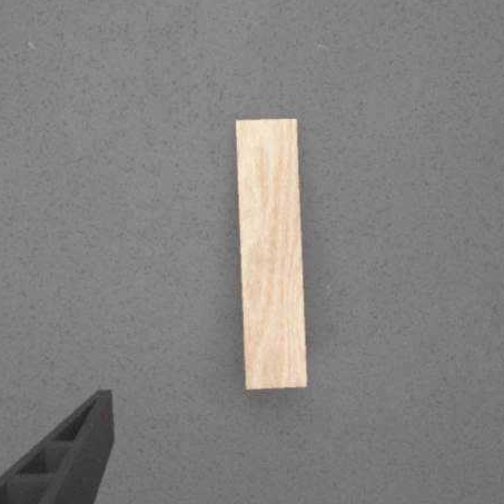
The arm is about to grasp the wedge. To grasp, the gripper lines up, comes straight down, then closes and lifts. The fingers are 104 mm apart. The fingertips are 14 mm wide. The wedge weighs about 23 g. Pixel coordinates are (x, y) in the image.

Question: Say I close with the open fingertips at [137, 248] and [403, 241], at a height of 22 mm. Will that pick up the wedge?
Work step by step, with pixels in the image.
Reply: Way in: clear.
Between the pads: nothing. They close 7 mm short of it.
Answer: No.
